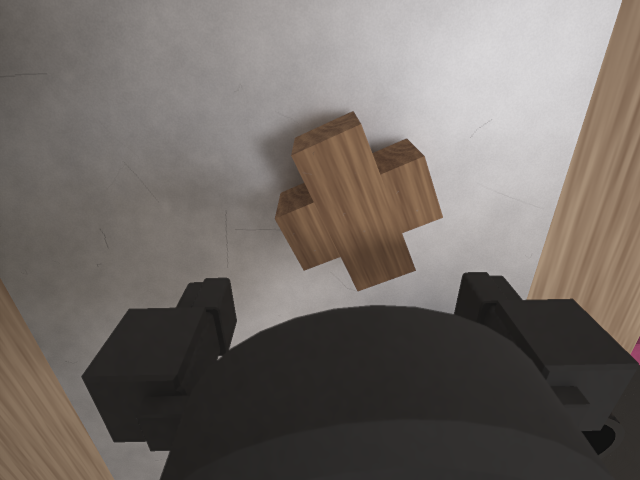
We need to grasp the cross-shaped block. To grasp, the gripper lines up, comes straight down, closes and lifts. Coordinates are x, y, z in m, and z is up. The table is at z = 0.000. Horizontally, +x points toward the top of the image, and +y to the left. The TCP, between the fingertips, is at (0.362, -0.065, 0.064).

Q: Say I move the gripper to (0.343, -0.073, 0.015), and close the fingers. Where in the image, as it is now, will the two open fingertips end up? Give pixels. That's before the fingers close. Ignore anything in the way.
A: (271, 269) and (431, 265)

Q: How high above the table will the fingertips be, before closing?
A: 0.015 m

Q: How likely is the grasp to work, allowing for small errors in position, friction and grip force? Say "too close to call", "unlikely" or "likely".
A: too close to call
